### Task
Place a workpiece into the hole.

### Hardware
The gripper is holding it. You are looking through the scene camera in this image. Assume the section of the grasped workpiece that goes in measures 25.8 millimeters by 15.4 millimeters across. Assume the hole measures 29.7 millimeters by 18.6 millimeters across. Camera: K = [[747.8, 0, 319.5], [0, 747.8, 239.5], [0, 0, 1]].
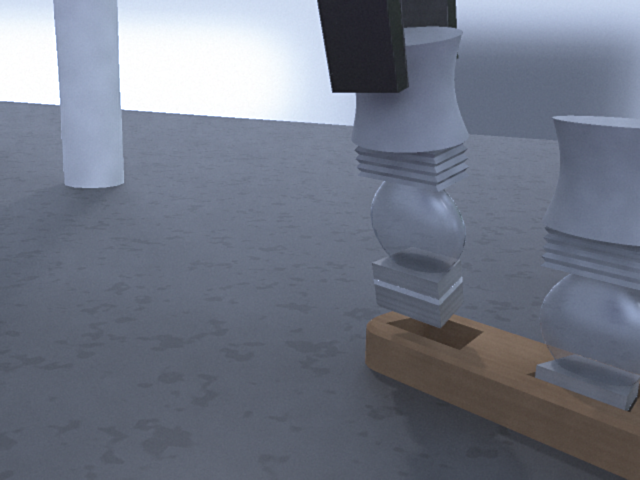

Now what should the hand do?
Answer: Tilt the workpiece's tail end 8 degrees right and 10 degrees to the far side, pivoting on its leading end. Move the workpiece 5.2 mm right and 6.1 mm to the far side. Then guide it straight in.

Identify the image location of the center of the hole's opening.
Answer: (439, 329)

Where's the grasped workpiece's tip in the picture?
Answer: (424, 307)

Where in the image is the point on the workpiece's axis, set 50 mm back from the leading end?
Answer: (409, 154)

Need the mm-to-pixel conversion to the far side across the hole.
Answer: 1.1

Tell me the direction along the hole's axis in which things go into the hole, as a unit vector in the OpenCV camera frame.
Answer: [-0.03, 0.97, 0.25]

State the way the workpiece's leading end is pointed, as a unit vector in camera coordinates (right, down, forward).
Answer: [0.14, 0.91, 0.39]

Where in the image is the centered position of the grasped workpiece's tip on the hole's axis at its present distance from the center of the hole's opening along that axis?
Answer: (440, 302)

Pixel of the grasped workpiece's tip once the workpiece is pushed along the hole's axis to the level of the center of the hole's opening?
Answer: (422, 334)

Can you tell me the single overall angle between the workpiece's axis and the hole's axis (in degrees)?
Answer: 13 degrees
